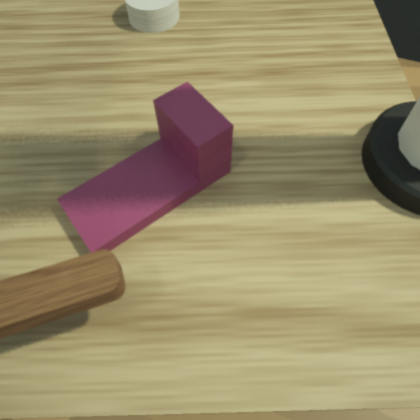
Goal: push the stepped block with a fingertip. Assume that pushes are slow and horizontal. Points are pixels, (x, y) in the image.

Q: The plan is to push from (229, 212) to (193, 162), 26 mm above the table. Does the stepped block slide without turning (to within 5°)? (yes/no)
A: no
